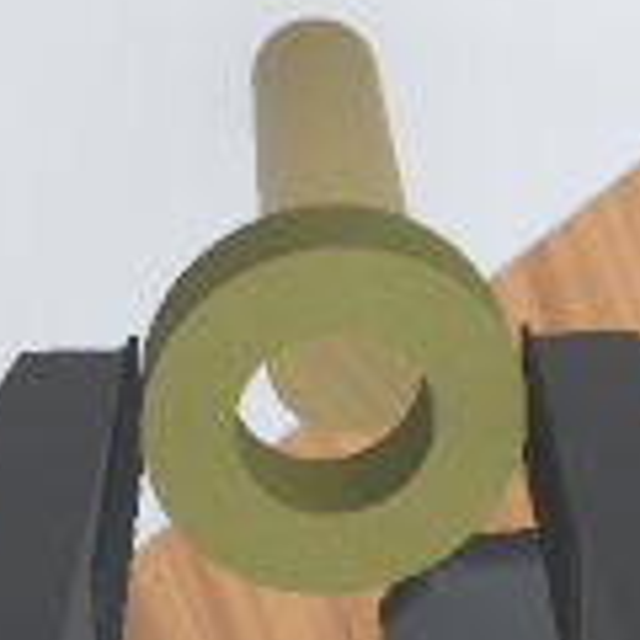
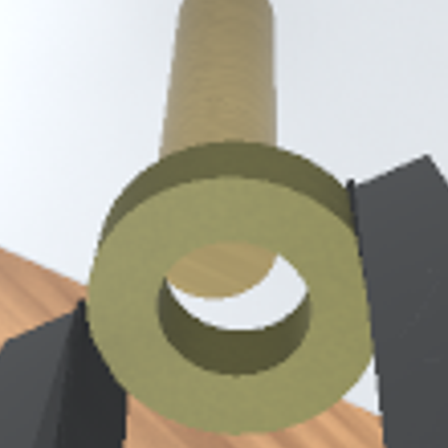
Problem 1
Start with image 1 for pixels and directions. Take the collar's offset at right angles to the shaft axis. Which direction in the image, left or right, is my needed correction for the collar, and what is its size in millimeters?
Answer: Right, 2 mm
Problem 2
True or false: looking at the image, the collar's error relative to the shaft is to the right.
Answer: False
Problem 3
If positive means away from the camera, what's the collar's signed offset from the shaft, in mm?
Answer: -1 mm
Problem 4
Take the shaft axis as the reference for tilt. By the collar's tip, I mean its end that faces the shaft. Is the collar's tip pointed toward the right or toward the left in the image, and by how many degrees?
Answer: Toward the left, 2°
